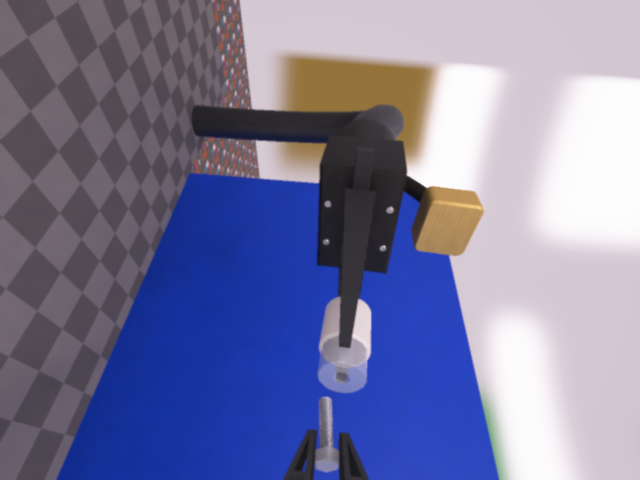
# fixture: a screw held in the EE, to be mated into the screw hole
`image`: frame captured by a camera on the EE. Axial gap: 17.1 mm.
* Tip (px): (325, 400)
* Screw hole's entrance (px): (341, 378)
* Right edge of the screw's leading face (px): (331, 400)
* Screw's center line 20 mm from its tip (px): (326, 456)
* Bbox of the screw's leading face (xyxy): [318, 396, 331, 403]
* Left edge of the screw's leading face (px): (318, 400)
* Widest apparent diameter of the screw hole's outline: 14 px
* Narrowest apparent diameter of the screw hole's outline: 8 px
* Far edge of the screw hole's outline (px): (341, 382)
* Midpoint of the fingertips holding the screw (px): (327, 438)
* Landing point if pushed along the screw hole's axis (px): (330, 363)
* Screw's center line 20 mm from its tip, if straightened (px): (317, 455)
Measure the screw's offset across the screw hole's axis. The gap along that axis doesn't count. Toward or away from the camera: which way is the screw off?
Toward the camera
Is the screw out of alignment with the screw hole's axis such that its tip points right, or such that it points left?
Left
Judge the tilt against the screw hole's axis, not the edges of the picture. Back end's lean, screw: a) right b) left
a
